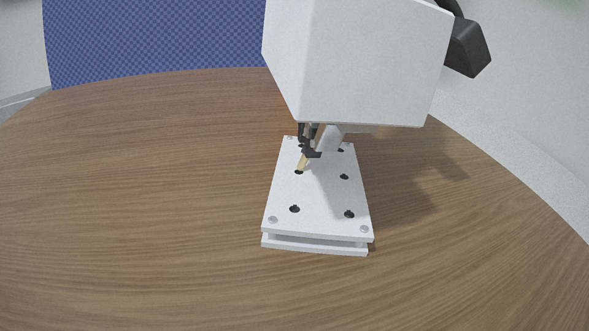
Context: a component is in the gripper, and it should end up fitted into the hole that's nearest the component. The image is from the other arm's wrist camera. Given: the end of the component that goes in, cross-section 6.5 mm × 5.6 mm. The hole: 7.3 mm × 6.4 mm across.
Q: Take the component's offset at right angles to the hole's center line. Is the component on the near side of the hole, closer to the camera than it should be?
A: No

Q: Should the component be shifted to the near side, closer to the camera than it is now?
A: Yes

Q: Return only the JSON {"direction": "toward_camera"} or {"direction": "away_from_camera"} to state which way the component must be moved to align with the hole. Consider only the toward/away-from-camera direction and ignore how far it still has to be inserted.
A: {"direction": "toward_camera"}

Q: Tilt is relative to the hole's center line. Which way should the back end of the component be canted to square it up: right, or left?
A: It should be canted left.

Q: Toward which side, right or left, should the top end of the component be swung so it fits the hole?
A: left

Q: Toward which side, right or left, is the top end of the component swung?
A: right
